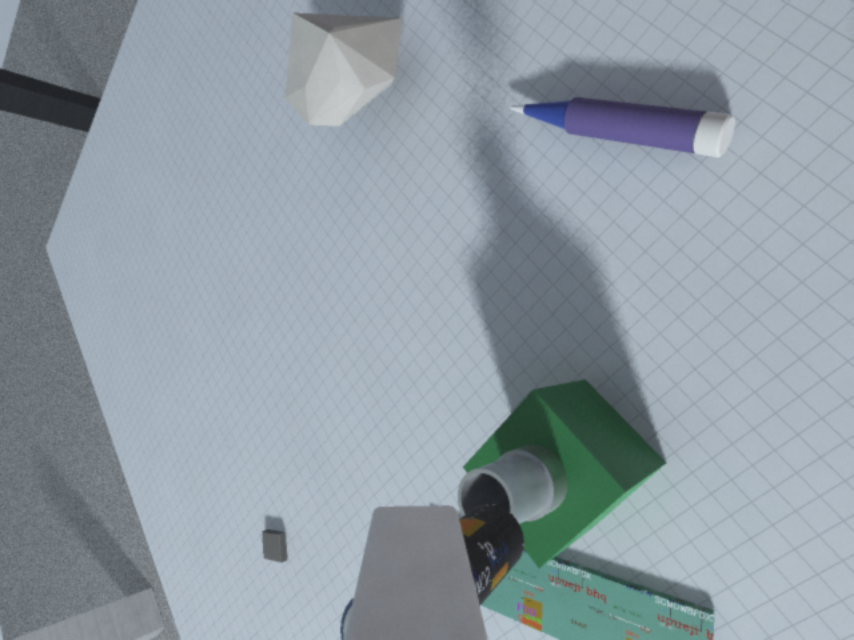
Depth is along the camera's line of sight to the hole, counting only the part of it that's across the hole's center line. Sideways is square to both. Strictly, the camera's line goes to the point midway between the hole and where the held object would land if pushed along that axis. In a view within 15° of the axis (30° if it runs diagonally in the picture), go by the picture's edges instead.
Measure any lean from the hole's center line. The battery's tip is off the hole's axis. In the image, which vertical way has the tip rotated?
Up
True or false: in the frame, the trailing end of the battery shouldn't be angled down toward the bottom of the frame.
True
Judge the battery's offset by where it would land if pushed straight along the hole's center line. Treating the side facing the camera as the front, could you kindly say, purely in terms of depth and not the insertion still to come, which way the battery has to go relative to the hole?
Toward the back
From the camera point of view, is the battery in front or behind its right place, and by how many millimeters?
In front, 13.6 mm
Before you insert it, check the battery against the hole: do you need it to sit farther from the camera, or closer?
Farther
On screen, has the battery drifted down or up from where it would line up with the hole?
Down
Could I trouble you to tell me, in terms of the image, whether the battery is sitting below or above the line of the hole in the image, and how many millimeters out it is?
Below, 11.1 mm
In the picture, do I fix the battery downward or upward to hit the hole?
Fix it upward in the picture.
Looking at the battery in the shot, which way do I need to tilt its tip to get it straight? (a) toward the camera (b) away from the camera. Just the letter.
a
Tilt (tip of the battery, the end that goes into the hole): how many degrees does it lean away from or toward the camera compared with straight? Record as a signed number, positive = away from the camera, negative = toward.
10°
